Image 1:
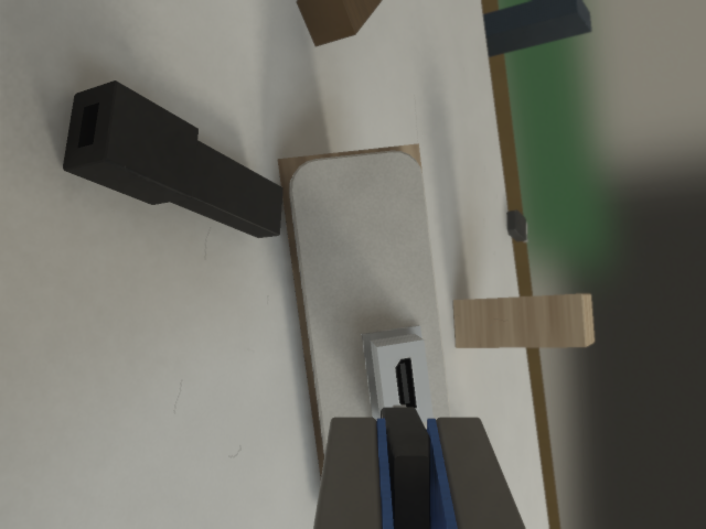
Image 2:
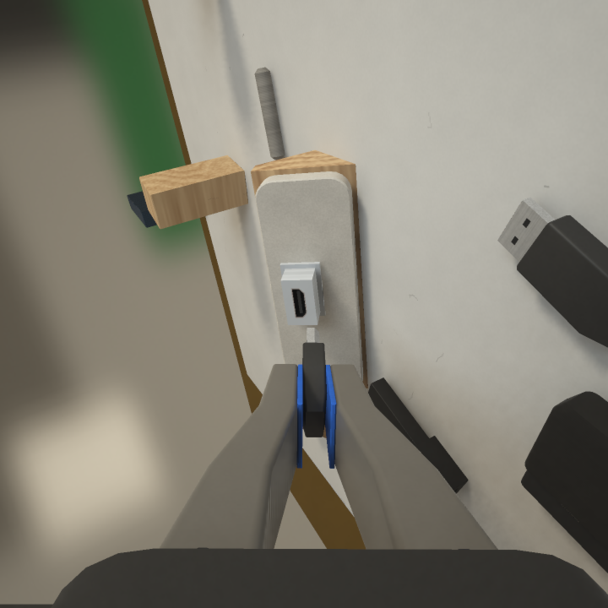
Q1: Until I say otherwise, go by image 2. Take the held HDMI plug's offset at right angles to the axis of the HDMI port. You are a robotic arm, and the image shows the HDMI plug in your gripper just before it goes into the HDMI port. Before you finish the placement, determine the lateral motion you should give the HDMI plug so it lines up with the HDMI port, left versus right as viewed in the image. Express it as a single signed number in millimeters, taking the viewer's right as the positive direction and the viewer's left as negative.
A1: -9 mm
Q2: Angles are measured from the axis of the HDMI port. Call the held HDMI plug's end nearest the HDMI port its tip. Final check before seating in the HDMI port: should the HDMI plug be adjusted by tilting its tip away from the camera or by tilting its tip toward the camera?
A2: It should be adjusted by tilting its tip 3° away from the camera.
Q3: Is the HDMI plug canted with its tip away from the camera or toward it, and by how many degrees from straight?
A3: Tip toward the camera, 3°
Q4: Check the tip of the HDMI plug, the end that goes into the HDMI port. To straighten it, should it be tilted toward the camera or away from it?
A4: Away from it
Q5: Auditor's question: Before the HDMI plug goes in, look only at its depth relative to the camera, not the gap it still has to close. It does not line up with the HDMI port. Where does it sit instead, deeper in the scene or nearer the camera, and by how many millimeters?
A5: Nearer the camera, 6 mm
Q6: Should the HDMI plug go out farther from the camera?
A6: Yes
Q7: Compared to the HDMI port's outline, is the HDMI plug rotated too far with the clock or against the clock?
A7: with
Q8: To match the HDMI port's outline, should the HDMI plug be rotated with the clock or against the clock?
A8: against
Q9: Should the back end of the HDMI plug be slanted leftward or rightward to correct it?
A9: It should be slanted leftward.
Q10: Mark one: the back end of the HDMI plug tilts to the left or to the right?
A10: right
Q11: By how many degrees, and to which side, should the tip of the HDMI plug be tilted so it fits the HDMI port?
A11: 10° to the right
